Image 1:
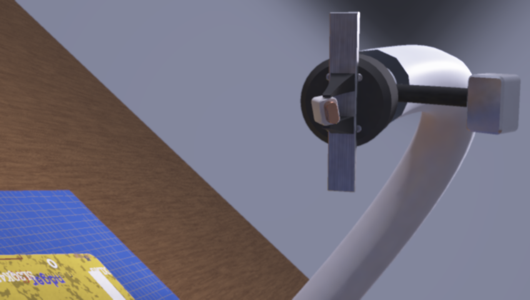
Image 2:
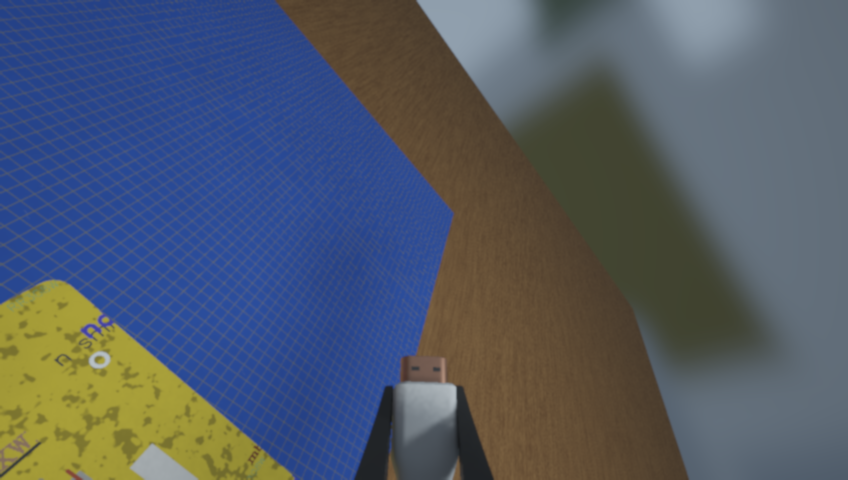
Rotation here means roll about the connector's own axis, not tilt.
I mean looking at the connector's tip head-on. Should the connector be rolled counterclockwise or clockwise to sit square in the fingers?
Clockwise

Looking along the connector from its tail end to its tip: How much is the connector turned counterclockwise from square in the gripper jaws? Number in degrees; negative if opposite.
-11

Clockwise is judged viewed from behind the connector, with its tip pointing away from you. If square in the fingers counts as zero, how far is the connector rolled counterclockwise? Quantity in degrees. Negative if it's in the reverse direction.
-11

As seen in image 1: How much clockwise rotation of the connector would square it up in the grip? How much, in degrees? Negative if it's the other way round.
11
